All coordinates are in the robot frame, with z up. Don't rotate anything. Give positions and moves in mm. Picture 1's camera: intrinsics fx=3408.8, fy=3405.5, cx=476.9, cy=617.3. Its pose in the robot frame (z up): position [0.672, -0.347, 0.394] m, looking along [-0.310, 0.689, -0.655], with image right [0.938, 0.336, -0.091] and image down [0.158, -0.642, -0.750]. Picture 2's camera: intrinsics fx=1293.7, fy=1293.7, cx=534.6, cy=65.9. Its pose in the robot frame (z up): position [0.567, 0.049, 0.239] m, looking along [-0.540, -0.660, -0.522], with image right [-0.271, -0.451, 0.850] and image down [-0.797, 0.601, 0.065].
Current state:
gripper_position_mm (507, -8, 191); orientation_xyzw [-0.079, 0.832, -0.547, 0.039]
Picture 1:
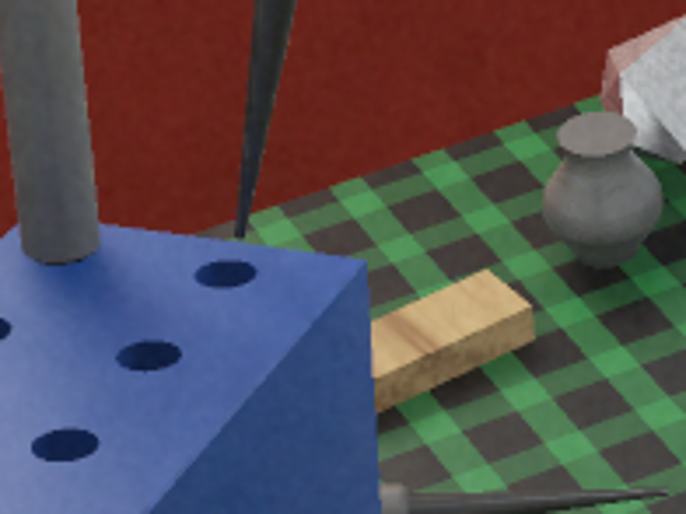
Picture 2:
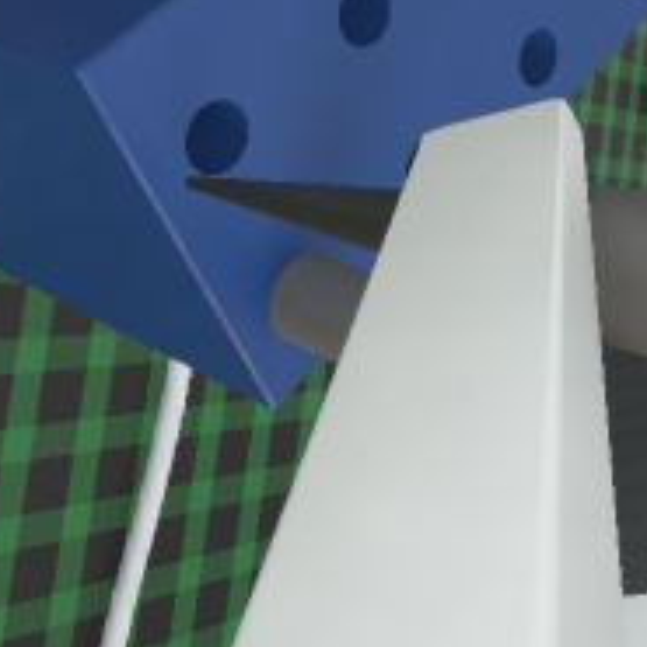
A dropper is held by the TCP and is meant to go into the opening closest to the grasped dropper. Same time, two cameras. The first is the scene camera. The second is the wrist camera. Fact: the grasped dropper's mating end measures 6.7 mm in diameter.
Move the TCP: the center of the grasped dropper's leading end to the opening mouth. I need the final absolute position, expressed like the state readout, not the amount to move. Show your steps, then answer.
Now at (507, -8, 191)
Move by (0, -7, -1)
x: 507 + 0 = 507
y: -8 - 7 = -15
z: 191 - 1 = 190
So: (507, -15, 190)
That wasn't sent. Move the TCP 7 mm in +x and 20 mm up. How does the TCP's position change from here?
(7, 0, 20)
